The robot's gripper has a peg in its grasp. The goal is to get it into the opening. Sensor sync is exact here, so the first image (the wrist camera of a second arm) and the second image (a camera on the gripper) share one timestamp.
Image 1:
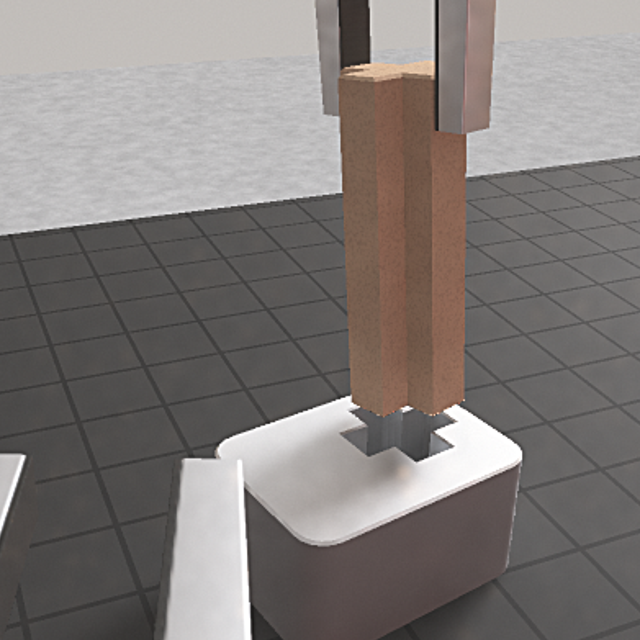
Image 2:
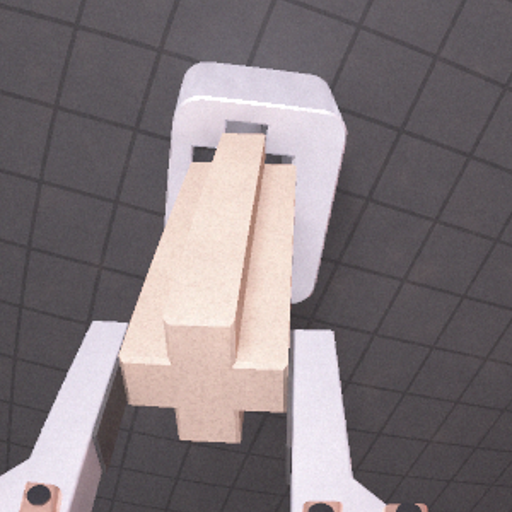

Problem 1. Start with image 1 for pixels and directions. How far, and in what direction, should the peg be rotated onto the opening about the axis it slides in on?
7 degrees clockwise

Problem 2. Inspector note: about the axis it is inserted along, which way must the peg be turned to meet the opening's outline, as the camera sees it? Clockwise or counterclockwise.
clockwise

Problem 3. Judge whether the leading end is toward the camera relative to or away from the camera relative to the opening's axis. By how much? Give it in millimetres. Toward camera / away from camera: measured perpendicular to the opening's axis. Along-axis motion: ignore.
away, 0.7 mm

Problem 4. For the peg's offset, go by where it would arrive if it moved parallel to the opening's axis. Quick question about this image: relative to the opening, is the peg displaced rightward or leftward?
It's displaced rightward.

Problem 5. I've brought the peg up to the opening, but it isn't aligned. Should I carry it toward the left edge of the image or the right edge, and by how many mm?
The left edge, 1.9 mm

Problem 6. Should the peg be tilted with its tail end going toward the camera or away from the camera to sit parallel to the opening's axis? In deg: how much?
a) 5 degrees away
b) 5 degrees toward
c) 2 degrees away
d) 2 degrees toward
b
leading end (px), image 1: (406, 393)
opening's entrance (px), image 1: (399, 427)
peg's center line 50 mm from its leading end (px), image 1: (404, 252)
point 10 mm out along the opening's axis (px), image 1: (400, 402)
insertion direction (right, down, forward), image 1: [-0.02, 0.88, 0.47]
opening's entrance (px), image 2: (240, 170)
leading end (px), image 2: (243, 181)
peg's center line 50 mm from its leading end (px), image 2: (228, 254)
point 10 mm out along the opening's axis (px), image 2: (241, 181)
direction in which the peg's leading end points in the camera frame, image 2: [-0.07, -0.53, 0.85]
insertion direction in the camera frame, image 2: [-0.18, -0.54, 0.82]
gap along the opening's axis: 13.3 mm
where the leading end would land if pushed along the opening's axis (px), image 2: (243, 166)
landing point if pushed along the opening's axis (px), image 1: (404, 426)
